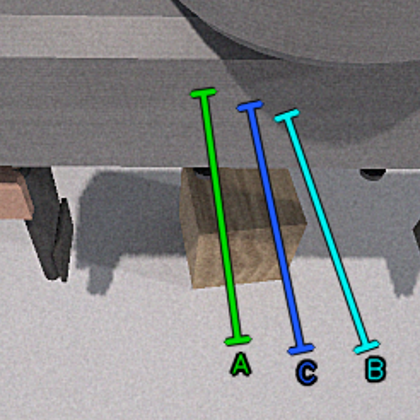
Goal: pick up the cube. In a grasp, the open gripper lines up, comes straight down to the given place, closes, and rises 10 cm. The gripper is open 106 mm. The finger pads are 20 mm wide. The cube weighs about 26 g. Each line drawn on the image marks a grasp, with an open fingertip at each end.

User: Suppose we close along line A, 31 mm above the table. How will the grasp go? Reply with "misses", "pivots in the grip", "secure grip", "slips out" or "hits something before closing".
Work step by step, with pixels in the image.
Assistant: Open fingertips: (203, 92) and (237, 340)
Way in: clear.
The fingers overlap it by 4 mm from their tips.
Width at the pads: 36 mm
Once gripped, the pads press on it head-on.
Weight: about 26 g
Center of mass: (235, 218), 8 mm horizontally from the middle of where it's gripped
The pads can hold that.
Answer: secure grip
